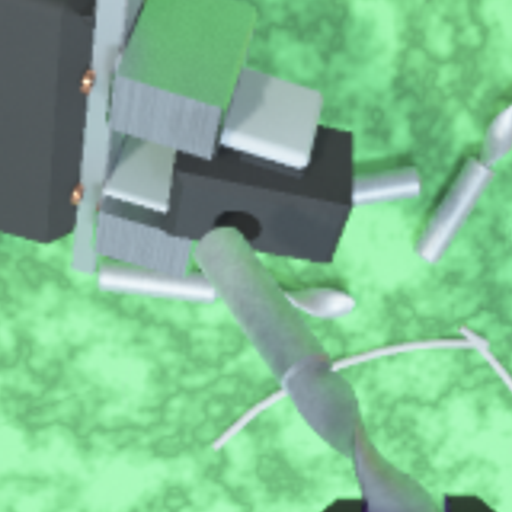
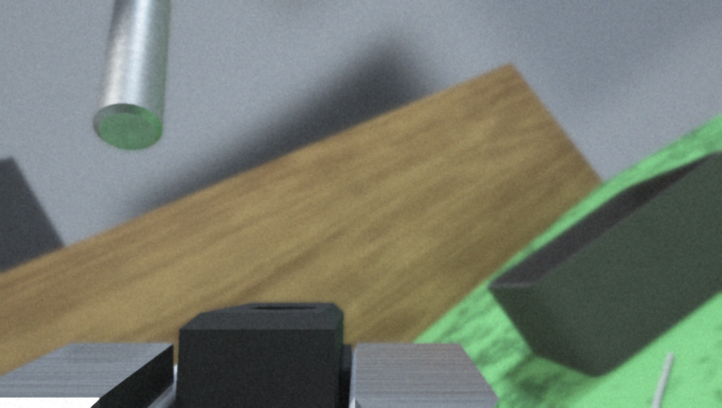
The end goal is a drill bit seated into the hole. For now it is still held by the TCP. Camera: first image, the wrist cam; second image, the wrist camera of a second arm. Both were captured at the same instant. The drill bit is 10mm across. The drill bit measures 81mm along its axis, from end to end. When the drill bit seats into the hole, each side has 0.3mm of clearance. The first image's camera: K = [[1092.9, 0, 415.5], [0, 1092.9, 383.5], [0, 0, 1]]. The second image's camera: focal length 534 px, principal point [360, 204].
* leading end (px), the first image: [216, 244]
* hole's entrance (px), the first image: [237, 227]
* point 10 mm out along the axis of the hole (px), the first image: [234, 261]
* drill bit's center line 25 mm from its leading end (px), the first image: [279, 333]
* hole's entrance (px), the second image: [283, 307]
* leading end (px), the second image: [127, 132]
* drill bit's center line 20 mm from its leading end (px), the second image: [137, 51]
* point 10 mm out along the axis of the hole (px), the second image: [284, 244]
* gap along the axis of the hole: 27 mm
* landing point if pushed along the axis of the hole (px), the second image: [116, 310]
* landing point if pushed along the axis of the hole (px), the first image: [226, 144]
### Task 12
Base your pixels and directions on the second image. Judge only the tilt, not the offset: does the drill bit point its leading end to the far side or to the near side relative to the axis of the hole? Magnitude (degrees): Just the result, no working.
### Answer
30 degrees to the near side
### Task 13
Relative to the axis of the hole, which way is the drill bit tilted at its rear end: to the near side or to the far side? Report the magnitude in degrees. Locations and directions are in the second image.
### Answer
30 degrees to the far side
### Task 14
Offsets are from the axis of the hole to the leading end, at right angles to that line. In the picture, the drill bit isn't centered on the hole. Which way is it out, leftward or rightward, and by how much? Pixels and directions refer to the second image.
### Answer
Leftward, 24 mm
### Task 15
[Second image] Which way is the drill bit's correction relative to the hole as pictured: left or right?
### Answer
Right
